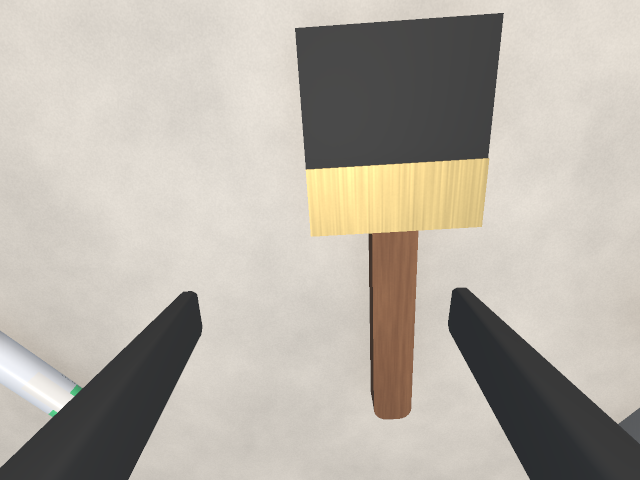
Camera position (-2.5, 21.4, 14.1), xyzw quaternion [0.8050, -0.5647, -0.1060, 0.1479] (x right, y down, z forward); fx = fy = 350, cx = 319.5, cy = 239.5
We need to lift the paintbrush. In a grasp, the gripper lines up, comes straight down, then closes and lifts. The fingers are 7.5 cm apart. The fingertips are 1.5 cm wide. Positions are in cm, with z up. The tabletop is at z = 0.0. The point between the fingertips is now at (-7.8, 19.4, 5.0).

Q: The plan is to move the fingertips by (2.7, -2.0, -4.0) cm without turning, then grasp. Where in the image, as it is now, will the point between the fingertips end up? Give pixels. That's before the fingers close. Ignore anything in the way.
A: (396, 212)

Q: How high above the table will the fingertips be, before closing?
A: 1.0 cm

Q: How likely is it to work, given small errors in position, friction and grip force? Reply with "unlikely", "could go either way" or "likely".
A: likely

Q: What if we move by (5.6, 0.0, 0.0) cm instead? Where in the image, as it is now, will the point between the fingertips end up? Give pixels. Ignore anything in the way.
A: (402, 124)

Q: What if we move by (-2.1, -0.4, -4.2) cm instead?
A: (316, 298)

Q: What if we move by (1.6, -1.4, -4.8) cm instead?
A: (367, 226)

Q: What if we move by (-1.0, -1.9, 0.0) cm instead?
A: (370, 351)

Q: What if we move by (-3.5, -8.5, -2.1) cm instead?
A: (486, 410)

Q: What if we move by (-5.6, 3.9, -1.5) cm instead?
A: (176, 378)

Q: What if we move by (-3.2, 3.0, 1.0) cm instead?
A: (191, 385)
